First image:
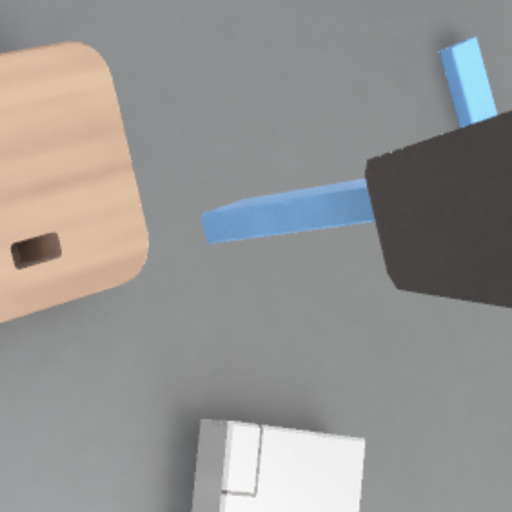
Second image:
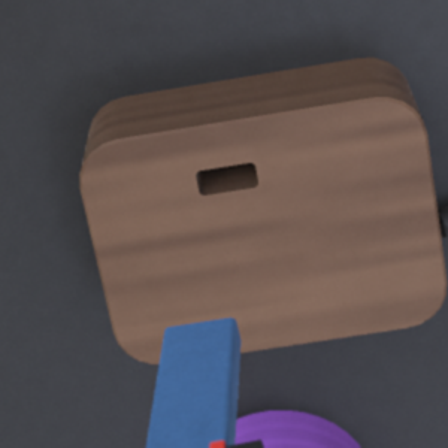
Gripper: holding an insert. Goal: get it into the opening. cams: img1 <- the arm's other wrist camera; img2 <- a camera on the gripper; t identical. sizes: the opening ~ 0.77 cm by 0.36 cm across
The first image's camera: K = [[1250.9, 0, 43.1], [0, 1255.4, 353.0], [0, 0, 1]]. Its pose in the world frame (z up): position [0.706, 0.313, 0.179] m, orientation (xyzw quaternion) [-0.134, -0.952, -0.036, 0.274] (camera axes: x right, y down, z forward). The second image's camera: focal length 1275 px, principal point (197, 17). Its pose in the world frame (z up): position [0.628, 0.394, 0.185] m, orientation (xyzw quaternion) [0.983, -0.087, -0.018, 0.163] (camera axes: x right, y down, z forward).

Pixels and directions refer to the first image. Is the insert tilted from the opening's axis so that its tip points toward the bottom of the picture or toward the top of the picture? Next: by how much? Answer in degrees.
0°
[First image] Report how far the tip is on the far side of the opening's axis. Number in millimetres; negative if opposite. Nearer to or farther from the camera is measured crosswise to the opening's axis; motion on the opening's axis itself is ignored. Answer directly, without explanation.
3
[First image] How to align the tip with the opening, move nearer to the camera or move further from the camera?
nearer
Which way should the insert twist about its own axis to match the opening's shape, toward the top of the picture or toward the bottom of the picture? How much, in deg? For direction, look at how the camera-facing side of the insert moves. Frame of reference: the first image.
2° up
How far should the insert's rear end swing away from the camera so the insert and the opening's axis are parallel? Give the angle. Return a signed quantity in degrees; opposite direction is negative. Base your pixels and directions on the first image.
-3
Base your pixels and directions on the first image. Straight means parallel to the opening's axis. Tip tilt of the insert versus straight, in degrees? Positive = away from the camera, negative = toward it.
-3°
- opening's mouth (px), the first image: (36, 250)
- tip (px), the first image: (227, 221)
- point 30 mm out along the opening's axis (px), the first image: (177, 230)
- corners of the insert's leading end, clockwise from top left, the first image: (199, 214), (247, 197), (254, 227), (207, 244)
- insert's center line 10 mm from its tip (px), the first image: (295, 210)
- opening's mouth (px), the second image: (227, 179)
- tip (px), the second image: (202, 336)
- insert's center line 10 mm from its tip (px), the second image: (196, 396)
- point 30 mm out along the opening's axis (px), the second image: (231, 305)
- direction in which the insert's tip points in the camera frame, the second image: [0.07, -0.33, 0.94]
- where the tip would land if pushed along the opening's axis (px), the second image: (203, 182)
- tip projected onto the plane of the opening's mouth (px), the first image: (55, 246)
